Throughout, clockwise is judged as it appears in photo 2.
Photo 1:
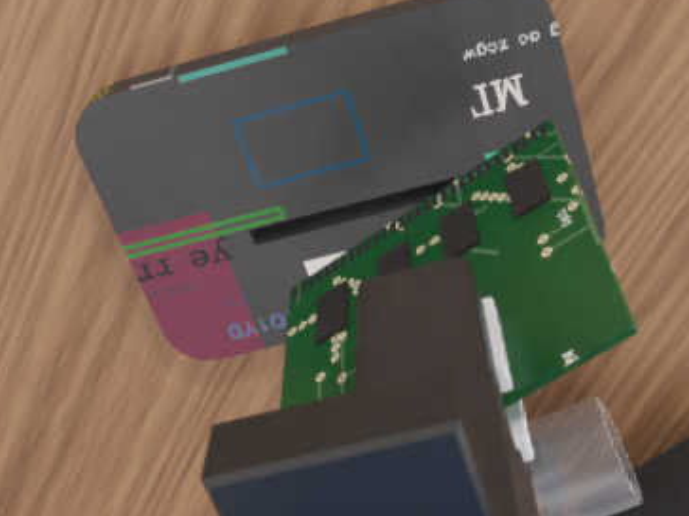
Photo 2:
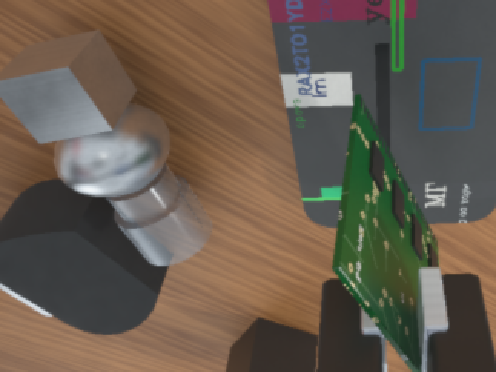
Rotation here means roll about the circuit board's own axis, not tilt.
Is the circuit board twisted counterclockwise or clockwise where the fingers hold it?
Counterclockwise
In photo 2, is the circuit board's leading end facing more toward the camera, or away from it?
Away
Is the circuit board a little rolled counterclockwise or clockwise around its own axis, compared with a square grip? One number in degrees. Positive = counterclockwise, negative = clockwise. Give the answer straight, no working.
21.8
